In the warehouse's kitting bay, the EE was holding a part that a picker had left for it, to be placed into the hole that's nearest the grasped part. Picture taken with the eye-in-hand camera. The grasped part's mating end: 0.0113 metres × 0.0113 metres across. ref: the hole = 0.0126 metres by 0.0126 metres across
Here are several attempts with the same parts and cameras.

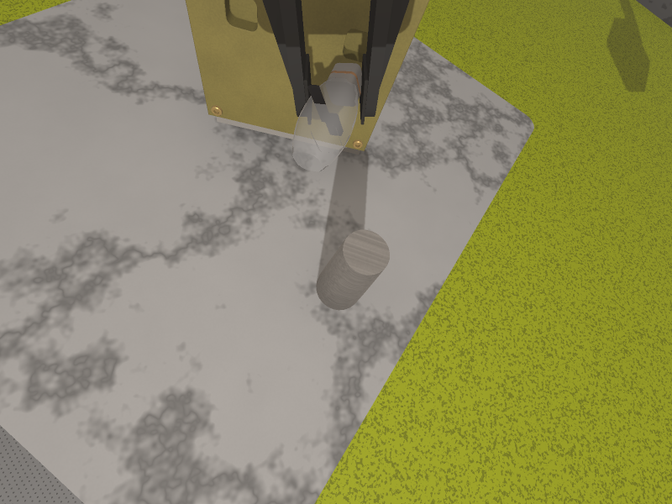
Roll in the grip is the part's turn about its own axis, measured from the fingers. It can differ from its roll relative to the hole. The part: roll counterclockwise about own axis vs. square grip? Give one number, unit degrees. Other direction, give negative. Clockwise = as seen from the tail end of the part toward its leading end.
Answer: 16
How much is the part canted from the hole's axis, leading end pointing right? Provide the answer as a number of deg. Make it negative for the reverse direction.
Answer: 16
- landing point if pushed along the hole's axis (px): (353, 45)
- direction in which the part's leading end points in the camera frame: [0.37, -0.89, 0.27]
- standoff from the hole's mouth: 19 mm

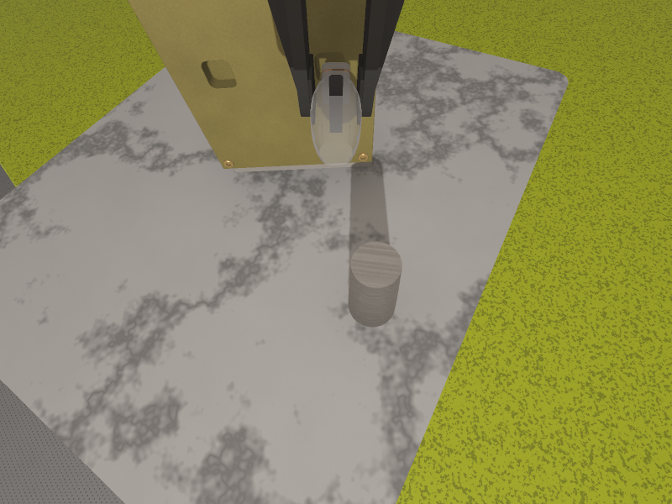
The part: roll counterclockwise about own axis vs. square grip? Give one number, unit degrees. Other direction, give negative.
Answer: 0
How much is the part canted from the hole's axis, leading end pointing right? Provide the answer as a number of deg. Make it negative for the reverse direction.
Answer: 0
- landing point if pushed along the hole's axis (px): (335, 59)
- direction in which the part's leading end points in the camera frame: [0.00, -0.89, 0.45]
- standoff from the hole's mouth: 11 mm

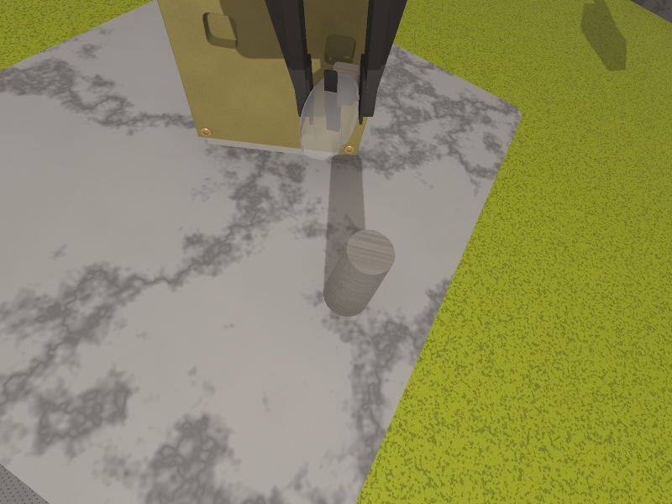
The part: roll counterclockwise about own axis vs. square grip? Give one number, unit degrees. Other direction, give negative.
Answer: 0
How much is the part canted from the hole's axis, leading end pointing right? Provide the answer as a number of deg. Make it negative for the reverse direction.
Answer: 15
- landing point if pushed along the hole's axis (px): (346, 53)
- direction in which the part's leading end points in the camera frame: [0.27, -0.84, 0.48]
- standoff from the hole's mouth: 16 mm

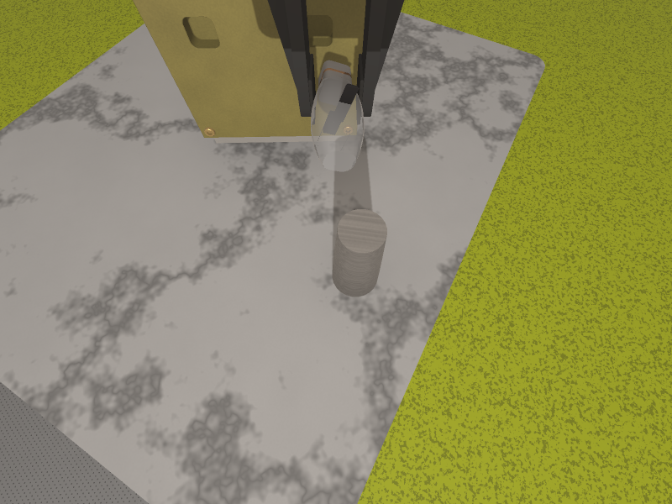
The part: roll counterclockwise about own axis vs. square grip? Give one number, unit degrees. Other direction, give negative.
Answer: -19
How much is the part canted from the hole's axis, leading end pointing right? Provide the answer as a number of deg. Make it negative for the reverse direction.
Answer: -1
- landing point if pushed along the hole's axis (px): (333, 38)
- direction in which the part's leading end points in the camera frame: [-0.04, -0.93, 0.37]
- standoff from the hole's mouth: 23 mm

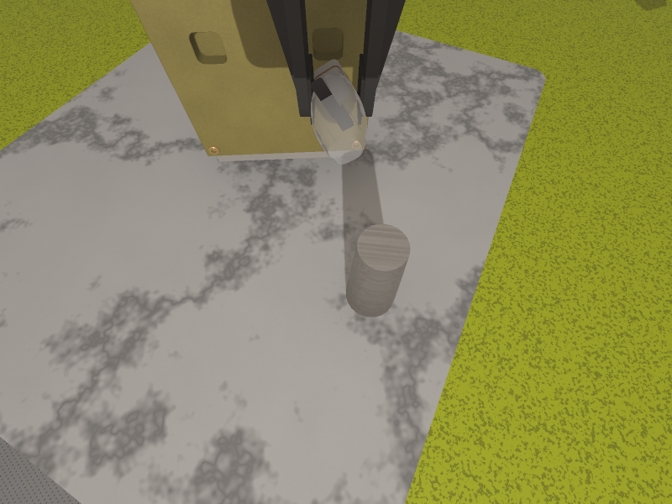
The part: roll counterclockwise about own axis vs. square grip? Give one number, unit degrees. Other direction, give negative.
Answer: 29
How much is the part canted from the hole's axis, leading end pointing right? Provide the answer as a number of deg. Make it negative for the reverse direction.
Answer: -4
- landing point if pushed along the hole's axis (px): (328, 55)
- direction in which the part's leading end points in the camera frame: [-0.13, -0.87, 0.47]
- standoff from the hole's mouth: 14 mm

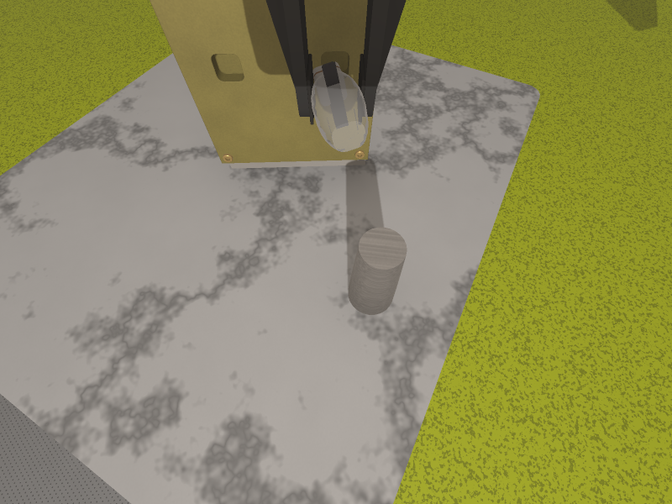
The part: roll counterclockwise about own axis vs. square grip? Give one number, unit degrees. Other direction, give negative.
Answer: 13
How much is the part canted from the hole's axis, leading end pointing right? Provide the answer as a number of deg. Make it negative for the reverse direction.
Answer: -9
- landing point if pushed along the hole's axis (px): (326, 52)
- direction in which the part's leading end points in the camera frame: [-0.18, -0.79, 0.59]
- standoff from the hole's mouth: 19 mm

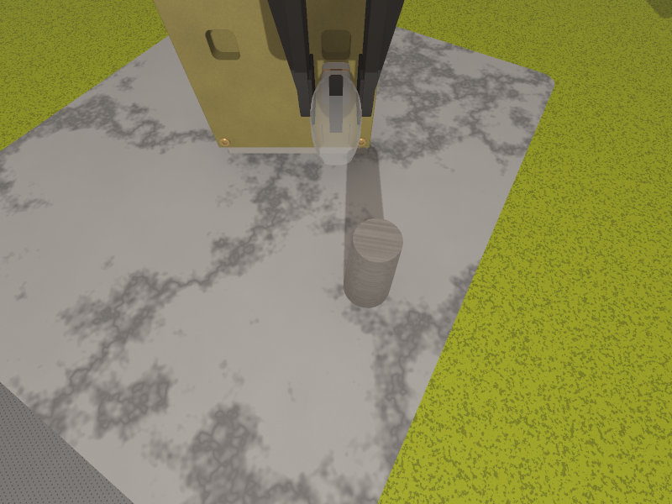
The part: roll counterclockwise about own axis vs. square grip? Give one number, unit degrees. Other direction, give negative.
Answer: 0
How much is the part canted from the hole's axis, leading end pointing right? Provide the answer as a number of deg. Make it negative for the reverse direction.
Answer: 0
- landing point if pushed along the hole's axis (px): (336, 46)
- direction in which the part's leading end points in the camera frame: [0.00, -0.89, 0.45]
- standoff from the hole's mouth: 20 mm

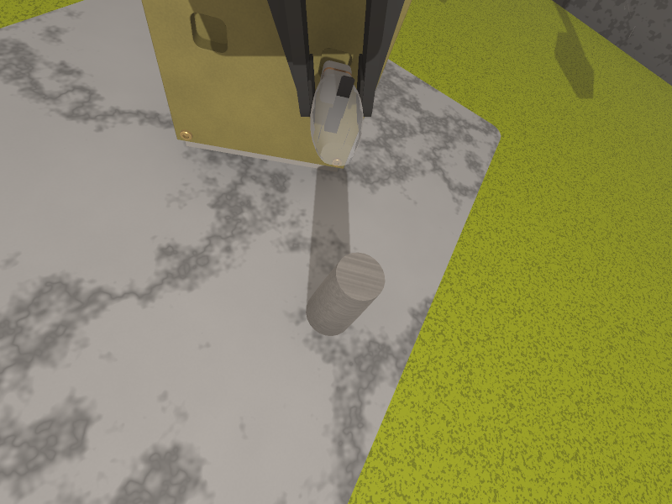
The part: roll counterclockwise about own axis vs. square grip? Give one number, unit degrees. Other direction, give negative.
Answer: -15
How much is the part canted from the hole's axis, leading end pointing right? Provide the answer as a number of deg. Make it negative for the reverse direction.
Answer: -1
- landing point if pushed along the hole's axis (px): (335, 65)
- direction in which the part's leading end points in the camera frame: [-0.02, -0.89, 0.45]
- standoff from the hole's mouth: 6 mm
